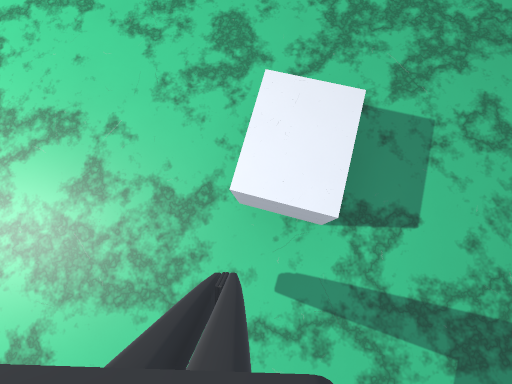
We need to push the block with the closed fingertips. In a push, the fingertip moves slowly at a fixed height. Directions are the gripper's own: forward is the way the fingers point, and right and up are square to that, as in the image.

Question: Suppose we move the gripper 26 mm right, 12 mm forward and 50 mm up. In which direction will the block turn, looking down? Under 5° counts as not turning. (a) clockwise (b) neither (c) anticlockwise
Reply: b

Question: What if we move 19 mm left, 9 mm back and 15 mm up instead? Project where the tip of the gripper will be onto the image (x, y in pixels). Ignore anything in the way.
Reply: (183, 258)

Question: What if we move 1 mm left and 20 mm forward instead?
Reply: (229, 270)
